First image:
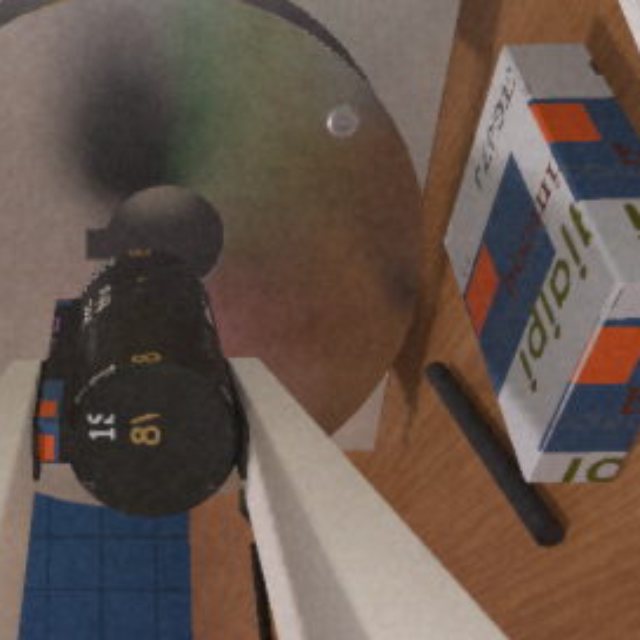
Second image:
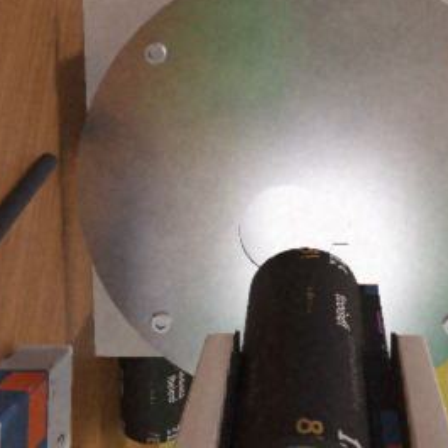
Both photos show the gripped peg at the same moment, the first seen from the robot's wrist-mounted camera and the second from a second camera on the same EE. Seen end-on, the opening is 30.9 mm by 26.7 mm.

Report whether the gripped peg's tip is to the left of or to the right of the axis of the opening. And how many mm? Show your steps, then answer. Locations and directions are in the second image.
Tip at [304, 293], opening at [286, 231]
Gap along the axis ≈ 34.0 mm
Pushed straight in, it lands at [306, 237]
Its miss has a component of 20.0 px right
Scale that way ≈ 3.57 px/mm
Offset = 20.0 / 3.57 = 5.6 mm
Answer: Right, 5.6 mm
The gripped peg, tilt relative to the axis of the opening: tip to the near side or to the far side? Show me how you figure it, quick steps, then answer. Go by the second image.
If it were straight, the gripped peg would be seen about 26° from end-on
It's seen about 35° from end-on
Its rear end leans 35 - 26 = 9° to the far side, so its tip points to the near side
Answer: Near side
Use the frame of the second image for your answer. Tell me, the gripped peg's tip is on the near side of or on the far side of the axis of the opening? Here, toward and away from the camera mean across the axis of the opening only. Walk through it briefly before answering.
The second image: tip at [304, 293], opening at [286, 231]
The first image: tip at [144, 312], opening at [164, 243]
Let g be the gap along the axis, d the offset away from the second image's camera, and s the offset to the right in the second image
s ≈ 5.6 mm
In the second image it looks 13.6 mm out along the axis: 0.37 g + 0.93 d - 0.03 s = 13.6
In the first image it looks 12.6 mm out along the axis: 0.43 g - 0.89 d - 0.17 s = 12.6
Solving: g = 34.1 mm, d = 1.2 mm
Answer: Far side
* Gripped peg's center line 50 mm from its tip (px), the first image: [151, 424]
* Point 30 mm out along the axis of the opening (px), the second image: [281, 279]
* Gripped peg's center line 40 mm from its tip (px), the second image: [303, 423]
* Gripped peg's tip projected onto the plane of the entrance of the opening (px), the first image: [139, 237]
